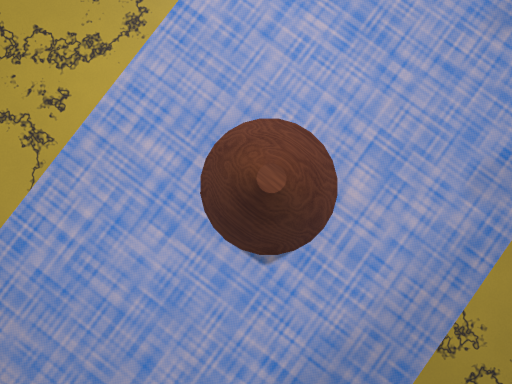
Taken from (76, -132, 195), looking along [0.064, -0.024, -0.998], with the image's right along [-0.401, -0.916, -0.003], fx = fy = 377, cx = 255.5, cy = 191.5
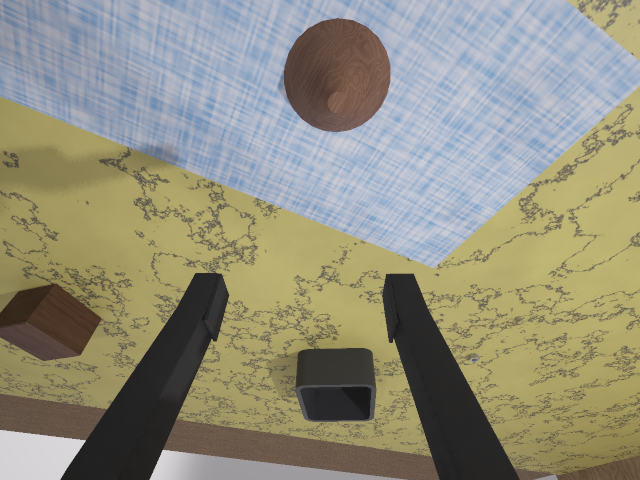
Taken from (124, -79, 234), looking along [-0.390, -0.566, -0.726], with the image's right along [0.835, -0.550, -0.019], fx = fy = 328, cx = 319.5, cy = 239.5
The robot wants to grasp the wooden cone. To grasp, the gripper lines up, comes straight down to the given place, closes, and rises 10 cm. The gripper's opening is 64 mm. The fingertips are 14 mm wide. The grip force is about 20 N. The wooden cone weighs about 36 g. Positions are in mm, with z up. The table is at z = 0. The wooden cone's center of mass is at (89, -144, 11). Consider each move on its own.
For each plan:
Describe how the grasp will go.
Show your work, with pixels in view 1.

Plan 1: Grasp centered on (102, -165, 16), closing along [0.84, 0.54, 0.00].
Open fingertips: (241, 105) and (353, 178)
Their height above the table: 16 mm
Way in: clear.
The fingers overlap it by 7 mm from their tips.
They meet a corner or a slope.
That's too steep for friction to hold.
Answer: It slips out as the fingers close.

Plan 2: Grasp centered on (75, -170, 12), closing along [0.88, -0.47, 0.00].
Open fingertips: (324, 254) and (333, 124)
Their height above the table: 12 mm
Way in: clear.
The fingers overlap it by 5 mm from their tips.
They only catch its edge, so the first finger pushes it aside.
Answer: A finger catches its edge, and pushes it aside.
